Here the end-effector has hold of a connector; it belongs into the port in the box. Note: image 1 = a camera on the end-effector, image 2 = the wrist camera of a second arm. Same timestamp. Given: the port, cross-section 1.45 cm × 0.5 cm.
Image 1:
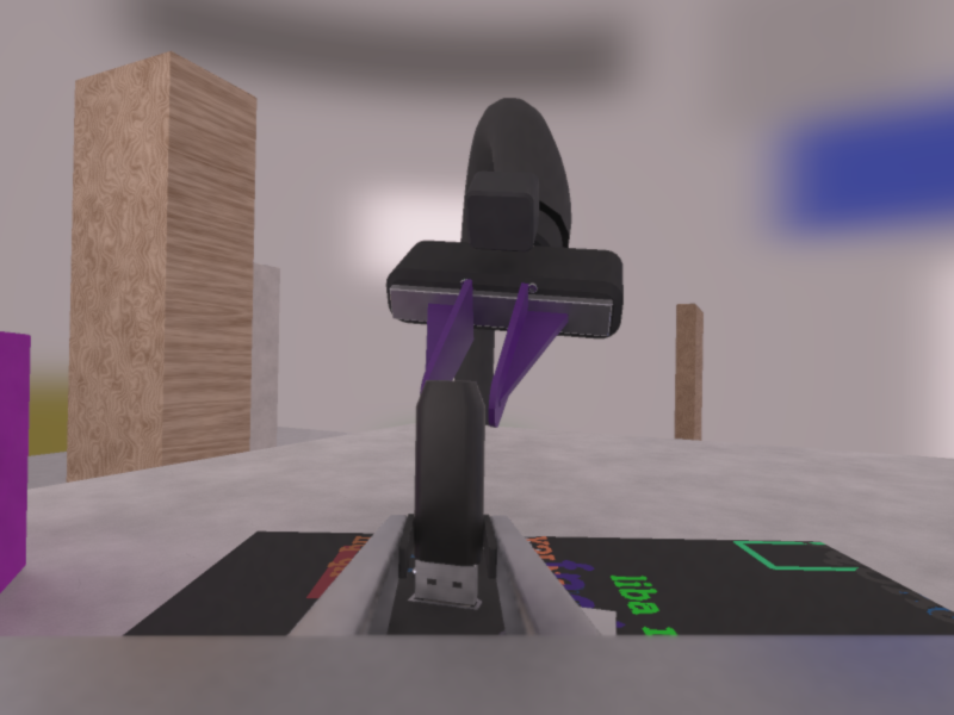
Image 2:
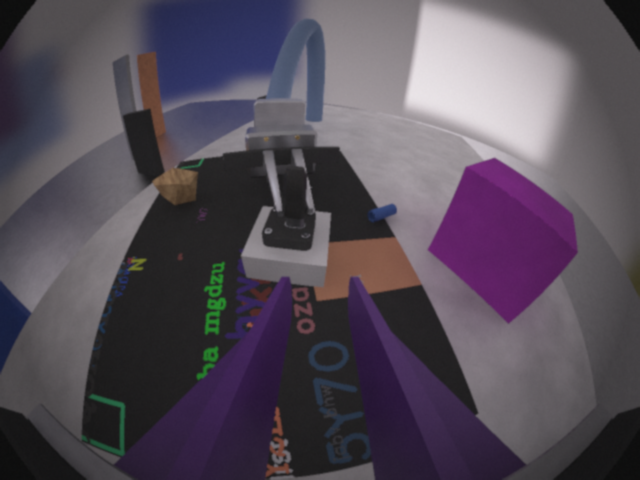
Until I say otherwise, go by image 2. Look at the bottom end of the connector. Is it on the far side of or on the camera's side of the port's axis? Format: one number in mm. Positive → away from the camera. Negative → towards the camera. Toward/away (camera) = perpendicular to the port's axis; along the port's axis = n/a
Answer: 0.0
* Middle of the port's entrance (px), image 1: (446, 599)
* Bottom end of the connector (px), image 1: (447, 598)
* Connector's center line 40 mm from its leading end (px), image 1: (450, 424)
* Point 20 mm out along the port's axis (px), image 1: (448, 511)
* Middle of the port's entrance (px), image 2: (294, 225)
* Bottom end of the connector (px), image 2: (294, 224)
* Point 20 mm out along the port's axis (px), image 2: (295, 204)
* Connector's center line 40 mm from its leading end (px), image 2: (295, 180)
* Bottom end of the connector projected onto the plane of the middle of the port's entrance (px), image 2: (294, 225)
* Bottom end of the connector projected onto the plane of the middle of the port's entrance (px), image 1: (447, 599)
